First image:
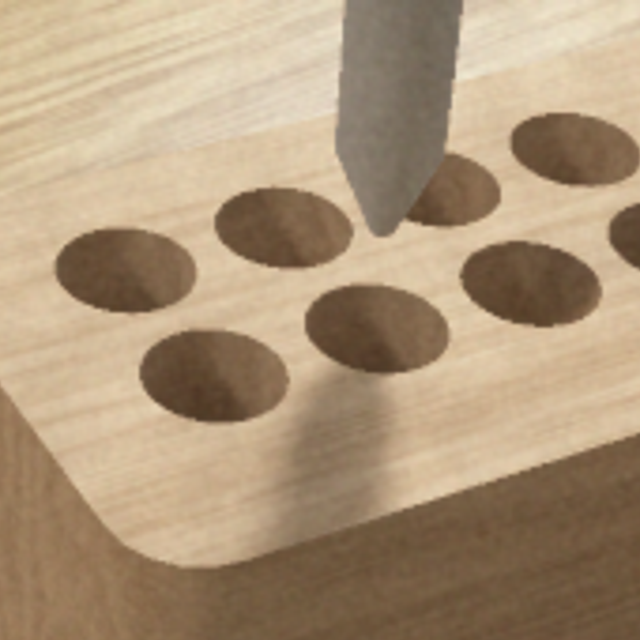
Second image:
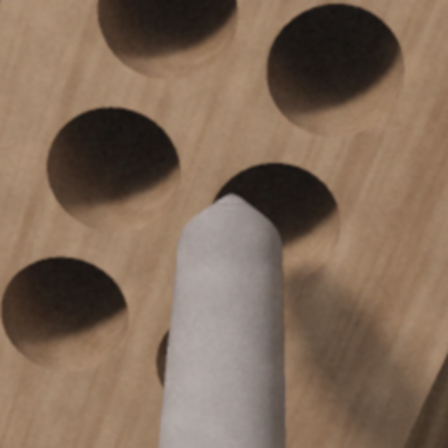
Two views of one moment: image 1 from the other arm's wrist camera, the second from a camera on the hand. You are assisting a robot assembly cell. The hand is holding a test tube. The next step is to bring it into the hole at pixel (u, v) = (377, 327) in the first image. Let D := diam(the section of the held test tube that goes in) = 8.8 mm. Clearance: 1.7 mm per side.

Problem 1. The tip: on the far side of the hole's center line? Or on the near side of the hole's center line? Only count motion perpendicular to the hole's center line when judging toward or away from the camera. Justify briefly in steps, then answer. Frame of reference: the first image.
The first image: tip at (382, 229), hole at (377, 327)
The second image: tip at (231, 206), hole at (274, 224)
Let g be the gap along the axis, d the offset away from the first image's camera, and s the offset to the right in the first image
s ≈ -0.9 mm
In the first image it looks 7.8 mm out along the axis: 0.81 g + 0.58 d = 7.8
In the second image it looks -1.7 mm out along the axis: 0.39 g - 0.78 d - 0.48 s = -1.7
Solving: g = 5.6 mm, d = 5.6 mm
So: far side
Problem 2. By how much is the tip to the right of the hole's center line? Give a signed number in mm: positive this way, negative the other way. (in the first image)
-0.9
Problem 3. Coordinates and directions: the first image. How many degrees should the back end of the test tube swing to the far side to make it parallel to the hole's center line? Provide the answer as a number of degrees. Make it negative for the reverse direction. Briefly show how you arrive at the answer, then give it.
If it were straight, the test tube would be seen about 57° from end-on
It's seen about 52° from end-on
Its back end leans 57 - 52 = 5° to the near side, so its tip points to the far side
So: 5
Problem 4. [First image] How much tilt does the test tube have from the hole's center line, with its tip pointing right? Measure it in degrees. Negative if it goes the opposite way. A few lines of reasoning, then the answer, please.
Tip at (382, 229)
10 mm back along its center line: (392, 124)
If it were straight, that would be at (401, 119)
The difference has a component of 7.6 px left
At about 12.69 px/mm, that's 7.6 / 12.69 = 0.6 mm
Its back end leans asin(0.6 / 10) = 3° that way, so its tip points right
So: 3
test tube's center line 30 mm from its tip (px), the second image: (223, 406)
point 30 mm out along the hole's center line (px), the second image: (277, 381)
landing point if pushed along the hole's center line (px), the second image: (232, 182)
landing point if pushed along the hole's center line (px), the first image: (372, 287)
